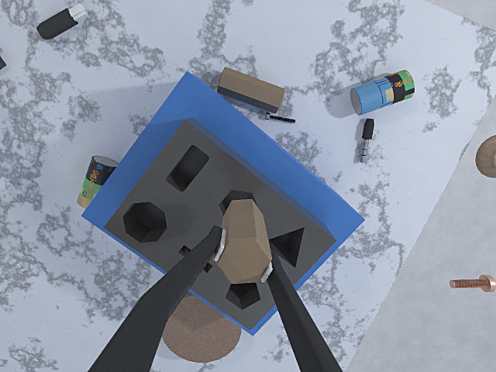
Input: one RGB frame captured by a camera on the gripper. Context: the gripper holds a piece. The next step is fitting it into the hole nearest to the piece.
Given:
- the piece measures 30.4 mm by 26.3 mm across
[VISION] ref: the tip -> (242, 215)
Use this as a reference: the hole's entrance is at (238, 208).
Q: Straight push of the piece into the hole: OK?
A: No. Roll the piece 12.9 deg clockwise, as seen from its tail end. Shift the piece 4 mm to the left and 6 mm away from the viewer. Then push it straight in.
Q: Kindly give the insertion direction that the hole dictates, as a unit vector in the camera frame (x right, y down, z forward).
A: [0.00, -0.25, 0.97]
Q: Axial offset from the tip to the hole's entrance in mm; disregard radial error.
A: Can't tell exactly at this size: roughly 26 to 55 mm. A closer look would help.
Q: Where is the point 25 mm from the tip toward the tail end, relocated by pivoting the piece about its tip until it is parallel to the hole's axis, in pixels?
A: (242, 228)
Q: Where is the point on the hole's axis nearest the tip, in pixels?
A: (238, 223)
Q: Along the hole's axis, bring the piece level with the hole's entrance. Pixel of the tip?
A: (243, 201)
